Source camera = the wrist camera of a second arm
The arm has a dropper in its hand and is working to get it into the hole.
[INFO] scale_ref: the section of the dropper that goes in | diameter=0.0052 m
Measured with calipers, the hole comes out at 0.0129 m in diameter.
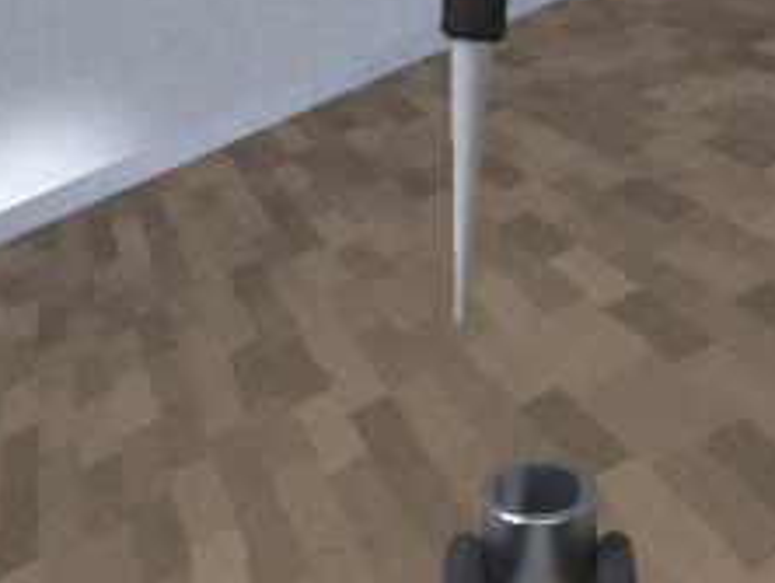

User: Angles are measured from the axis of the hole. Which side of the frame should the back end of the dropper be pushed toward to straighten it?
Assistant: Left

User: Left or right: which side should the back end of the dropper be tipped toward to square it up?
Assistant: Left

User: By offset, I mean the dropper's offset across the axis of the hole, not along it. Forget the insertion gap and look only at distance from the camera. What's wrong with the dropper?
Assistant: Too far from the camera.

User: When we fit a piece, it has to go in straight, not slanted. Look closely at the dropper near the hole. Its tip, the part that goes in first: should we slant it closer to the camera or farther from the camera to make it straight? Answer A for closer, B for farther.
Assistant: B

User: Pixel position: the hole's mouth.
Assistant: (539, 488)

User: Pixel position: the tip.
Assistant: (459, 322)

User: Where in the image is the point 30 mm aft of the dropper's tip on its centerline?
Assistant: (470, 82)

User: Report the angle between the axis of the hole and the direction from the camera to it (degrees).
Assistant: 58°

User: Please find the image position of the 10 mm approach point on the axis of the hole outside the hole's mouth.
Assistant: (539, 426)

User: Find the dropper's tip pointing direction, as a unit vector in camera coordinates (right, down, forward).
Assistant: [-0.08, 0.94, 0.32]

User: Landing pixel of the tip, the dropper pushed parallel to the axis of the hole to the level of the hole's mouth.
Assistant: (466, 480)

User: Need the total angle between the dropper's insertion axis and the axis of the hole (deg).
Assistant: 12°
